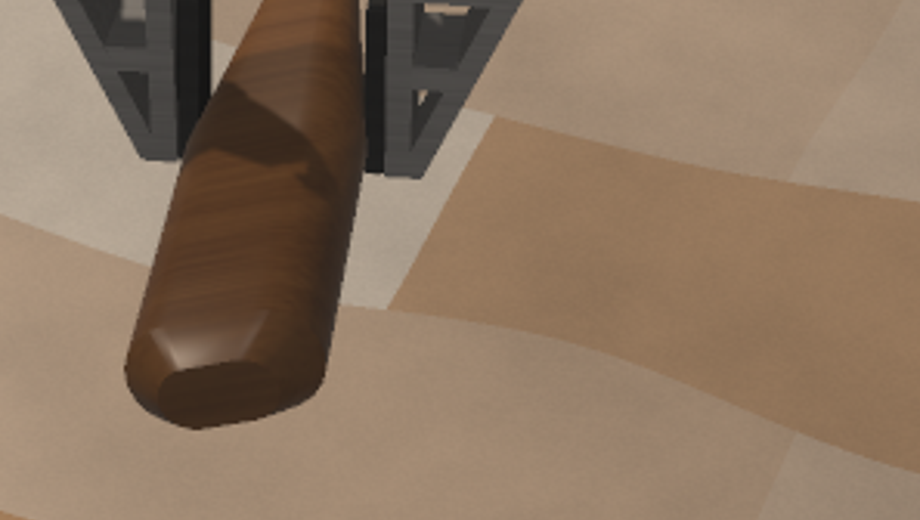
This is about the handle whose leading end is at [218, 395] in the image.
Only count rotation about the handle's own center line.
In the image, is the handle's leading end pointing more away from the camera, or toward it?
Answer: Toward
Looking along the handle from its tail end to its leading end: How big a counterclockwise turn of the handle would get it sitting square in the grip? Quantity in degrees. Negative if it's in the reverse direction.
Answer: +16
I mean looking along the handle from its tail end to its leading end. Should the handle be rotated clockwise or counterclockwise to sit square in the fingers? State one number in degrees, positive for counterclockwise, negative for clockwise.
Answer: +16
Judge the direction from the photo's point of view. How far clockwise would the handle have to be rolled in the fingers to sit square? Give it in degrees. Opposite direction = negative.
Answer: +16
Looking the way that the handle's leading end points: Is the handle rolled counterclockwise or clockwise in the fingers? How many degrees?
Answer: 16° clockwise
